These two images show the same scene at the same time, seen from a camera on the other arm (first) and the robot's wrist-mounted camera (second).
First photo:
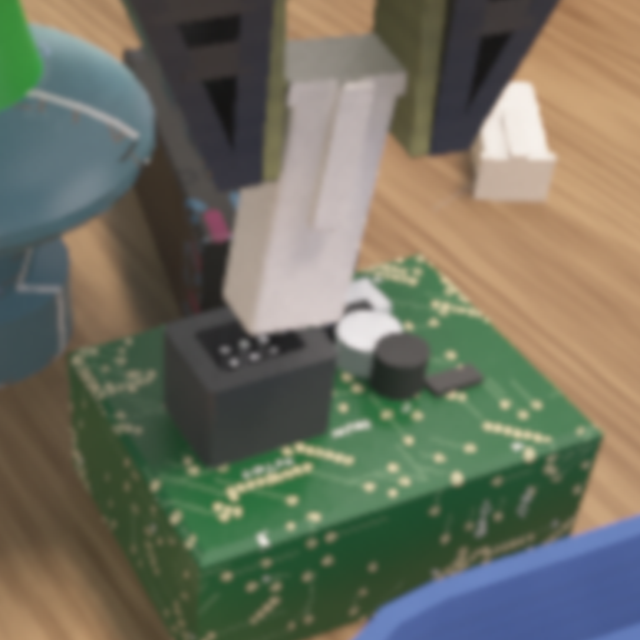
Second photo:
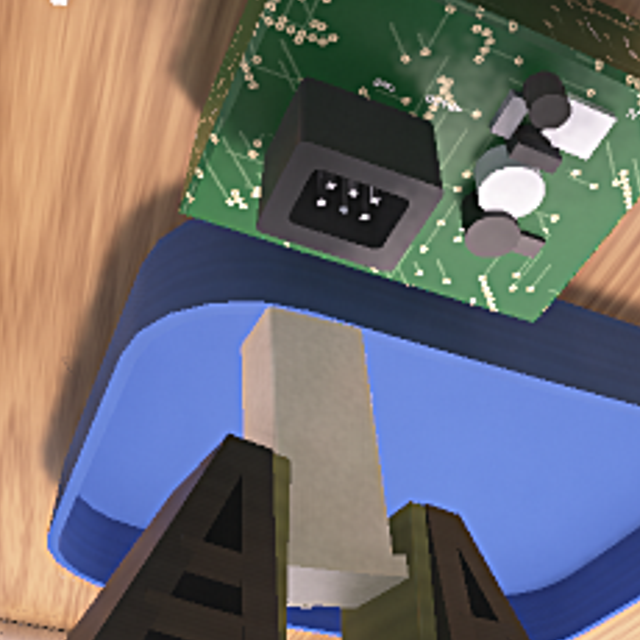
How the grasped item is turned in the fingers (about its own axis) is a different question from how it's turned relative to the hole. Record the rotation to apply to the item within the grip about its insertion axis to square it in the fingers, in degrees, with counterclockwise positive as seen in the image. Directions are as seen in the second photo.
-6°
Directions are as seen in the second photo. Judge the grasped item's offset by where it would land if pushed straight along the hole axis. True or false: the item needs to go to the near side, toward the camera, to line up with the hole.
True
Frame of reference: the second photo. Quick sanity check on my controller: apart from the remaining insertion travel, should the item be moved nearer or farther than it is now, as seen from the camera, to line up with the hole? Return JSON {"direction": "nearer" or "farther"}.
{"direction": "nearer"}
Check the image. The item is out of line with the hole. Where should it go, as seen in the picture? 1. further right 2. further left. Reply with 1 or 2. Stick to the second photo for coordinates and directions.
1
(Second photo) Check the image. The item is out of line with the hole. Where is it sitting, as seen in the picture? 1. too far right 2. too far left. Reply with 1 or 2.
2
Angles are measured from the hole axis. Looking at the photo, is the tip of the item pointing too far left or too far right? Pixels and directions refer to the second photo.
It's pointing too far left.
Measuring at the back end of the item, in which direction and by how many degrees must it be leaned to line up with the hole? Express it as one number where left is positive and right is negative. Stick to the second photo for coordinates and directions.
+6°
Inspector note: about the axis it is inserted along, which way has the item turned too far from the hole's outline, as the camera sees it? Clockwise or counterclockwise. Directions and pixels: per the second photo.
clockwise
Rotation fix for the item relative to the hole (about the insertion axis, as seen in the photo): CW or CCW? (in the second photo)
CCW
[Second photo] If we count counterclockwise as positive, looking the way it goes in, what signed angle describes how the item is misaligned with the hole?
-3°
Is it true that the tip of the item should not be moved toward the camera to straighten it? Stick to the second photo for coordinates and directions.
Yes
